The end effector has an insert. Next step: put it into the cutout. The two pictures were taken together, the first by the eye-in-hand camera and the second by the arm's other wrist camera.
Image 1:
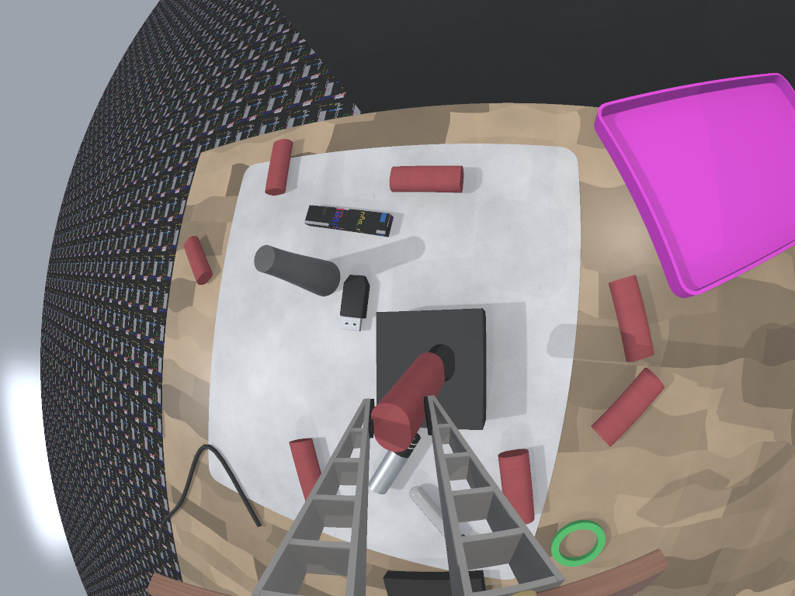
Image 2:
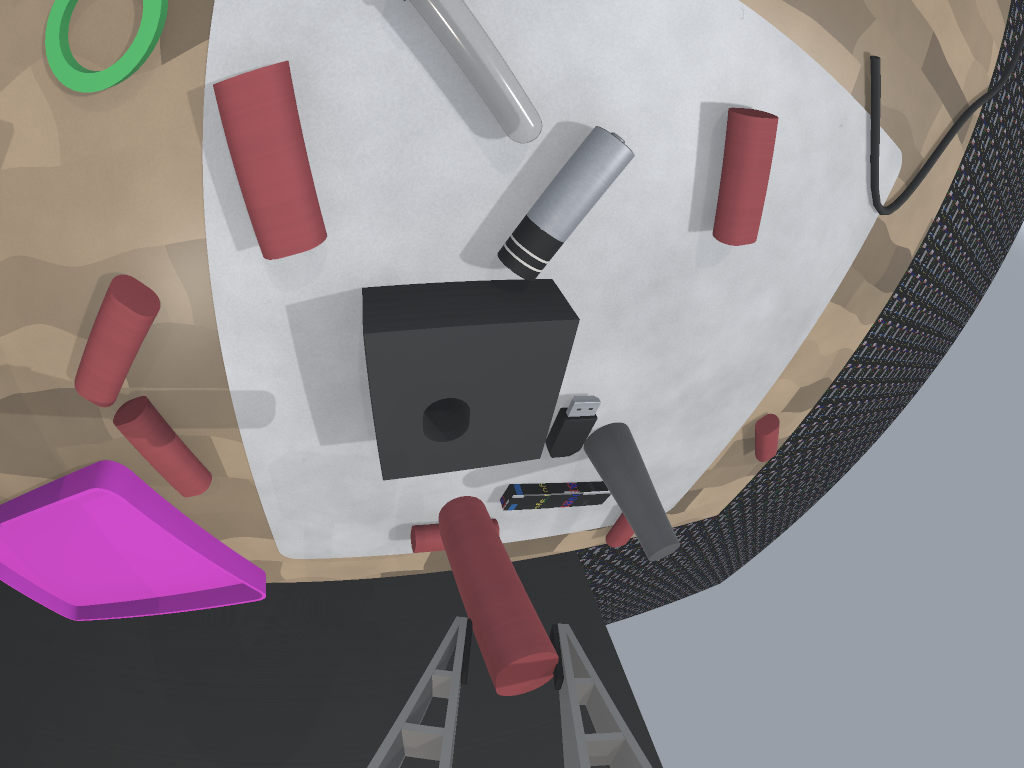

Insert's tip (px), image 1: (429, 372)
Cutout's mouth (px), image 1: (440, 363)
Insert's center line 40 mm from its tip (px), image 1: (400, 414)
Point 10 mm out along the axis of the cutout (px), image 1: (437, 364)
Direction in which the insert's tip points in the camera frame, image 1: [0.34, -0.18, 0.92]
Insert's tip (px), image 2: (462, 522)
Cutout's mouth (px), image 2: (446, 421)
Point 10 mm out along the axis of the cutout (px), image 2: (452, 444)
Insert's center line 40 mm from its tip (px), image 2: (511, 640)
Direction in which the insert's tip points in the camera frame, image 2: [-0.34, -0.43, 0.84]
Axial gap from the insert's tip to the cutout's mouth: 39 mm
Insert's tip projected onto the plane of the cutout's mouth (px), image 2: (438, 419)
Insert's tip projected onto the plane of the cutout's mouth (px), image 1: (445, 365)
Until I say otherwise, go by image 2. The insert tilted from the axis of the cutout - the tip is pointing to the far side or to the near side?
Far side
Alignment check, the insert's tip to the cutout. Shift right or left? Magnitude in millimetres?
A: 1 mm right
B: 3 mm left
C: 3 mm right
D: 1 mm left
C
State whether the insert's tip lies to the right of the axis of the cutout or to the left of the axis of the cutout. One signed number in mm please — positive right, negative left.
-3
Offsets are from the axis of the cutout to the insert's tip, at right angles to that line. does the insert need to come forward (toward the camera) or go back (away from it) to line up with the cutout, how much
back, 2 mm
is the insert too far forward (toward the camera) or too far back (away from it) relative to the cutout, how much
too far forward, 2 mm
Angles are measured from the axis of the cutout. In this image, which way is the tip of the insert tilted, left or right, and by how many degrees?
Left, 5 degrees
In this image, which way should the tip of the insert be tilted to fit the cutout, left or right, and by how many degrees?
Right, 5 degrees
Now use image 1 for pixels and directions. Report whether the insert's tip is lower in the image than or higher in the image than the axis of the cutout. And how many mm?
Lower, 1 mm
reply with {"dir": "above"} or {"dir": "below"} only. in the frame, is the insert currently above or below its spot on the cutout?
{"dir": "below"}
